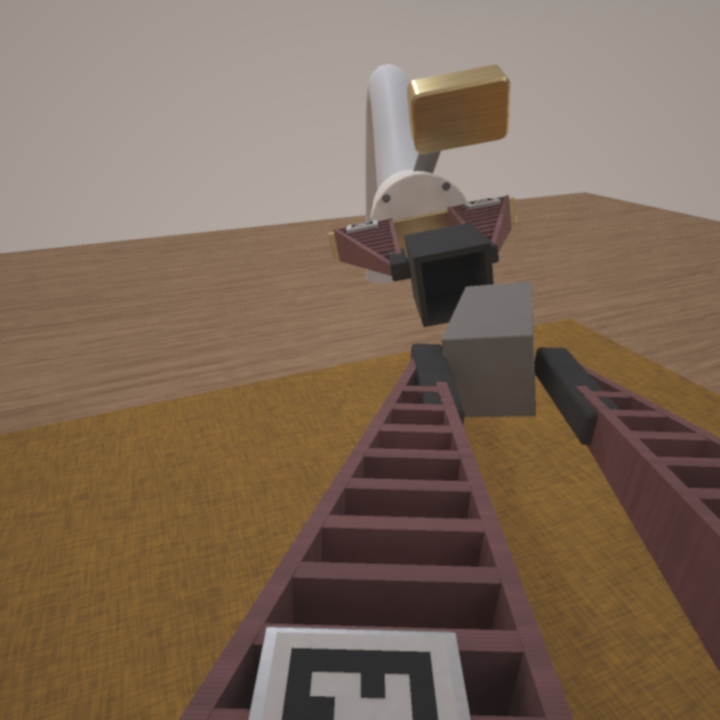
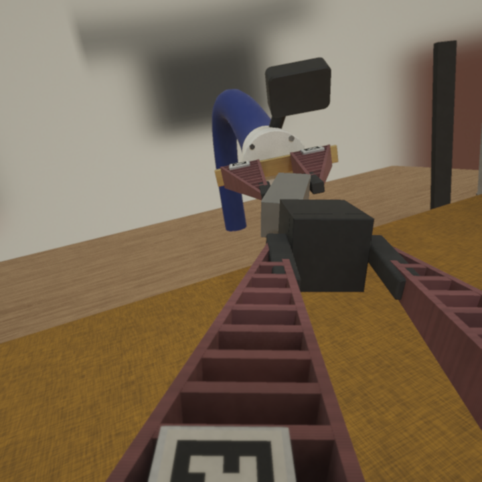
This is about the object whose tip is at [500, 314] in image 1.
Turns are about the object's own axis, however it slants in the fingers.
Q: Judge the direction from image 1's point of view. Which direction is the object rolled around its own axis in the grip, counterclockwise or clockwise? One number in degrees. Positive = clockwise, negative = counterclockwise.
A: -10.9
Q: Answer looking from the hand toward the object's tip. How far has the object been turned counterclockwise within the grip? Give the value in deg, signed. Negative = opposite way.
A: 10.9
